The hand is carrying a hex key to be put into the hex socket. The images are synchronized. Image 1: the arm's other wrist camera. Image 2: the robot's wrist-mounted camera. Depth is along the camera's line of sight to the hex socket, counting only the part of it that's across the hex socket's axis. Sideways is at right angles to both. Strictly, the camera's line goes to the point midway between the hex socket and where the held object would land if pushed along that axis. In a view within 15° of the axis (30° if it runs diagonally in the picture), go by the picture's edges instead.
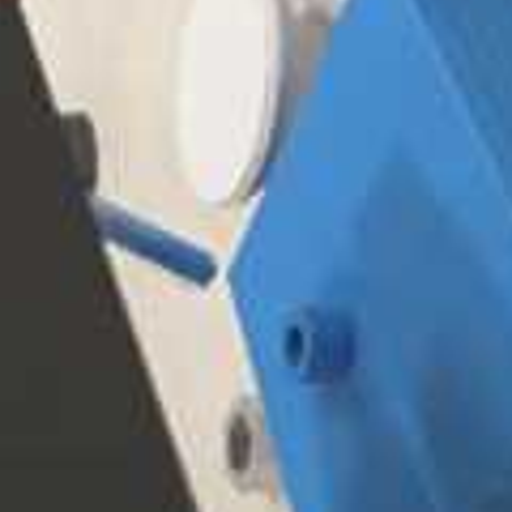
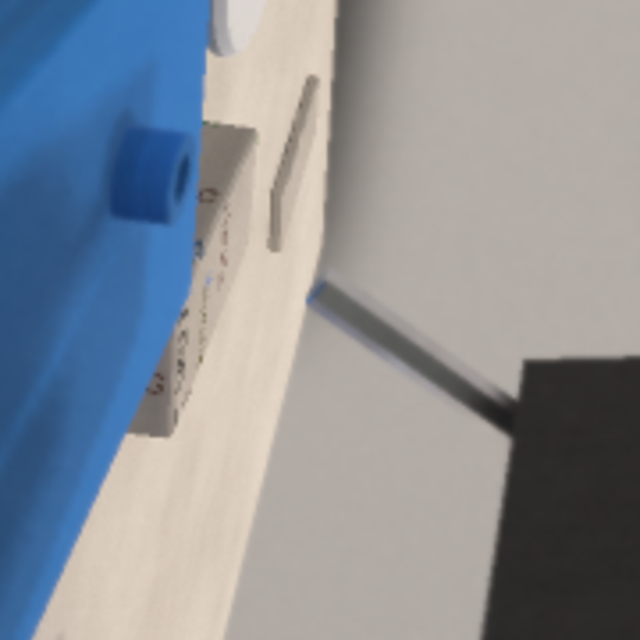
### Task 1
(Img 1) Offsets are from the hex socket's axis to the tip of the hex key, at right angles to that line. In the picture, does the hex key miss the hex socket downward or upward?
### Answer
It misses upward in the picture.

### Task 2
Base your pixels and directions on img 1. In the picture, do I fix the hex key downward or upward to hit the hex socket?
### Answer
Fix it downward in the picture.

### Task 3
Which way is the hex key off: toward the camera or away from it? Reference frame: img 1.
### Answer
Toward the camera, 7.5 mm.

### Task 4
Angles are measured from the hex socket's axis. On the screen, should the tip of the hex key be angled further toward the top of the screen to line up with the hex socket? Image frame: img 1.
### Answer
Yes

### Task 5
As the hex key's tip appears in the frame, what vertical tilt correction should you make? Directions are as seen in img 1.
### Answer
Tip tilted up

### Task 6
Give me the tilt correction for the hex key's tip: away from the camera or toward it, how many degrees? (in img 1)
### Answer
Toward the camera, 27°
